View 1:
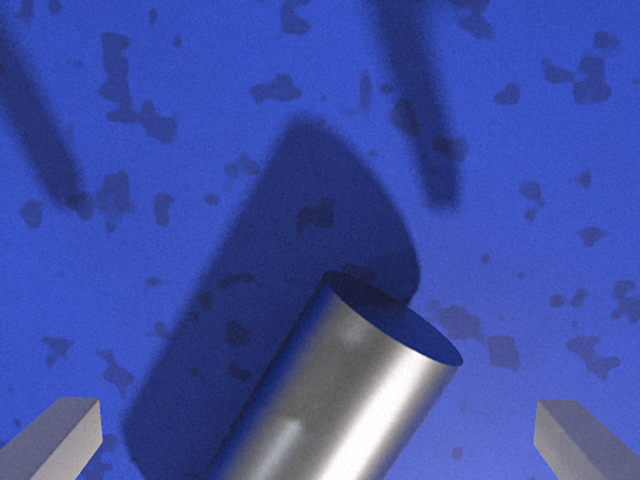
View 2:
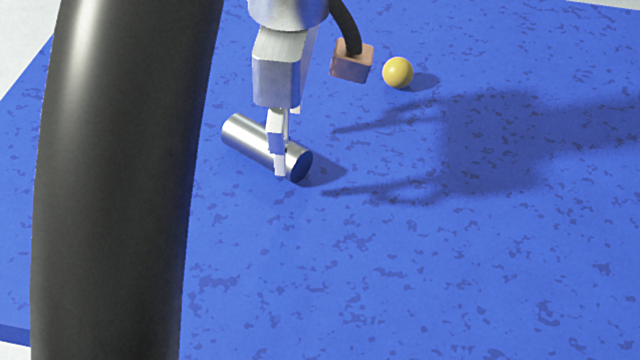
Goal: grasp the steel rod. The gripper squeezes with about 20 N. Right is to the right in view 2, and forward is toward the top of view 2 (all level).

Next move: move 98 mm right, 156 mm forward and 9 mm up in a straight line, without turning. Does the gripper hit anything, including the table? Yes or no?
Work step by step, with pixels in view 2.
Path of the gripper's tip: (288, 140) to (386, 38)
Height above the table: 34 mm to 43 mm
Nothing is in the way.
Answer: No
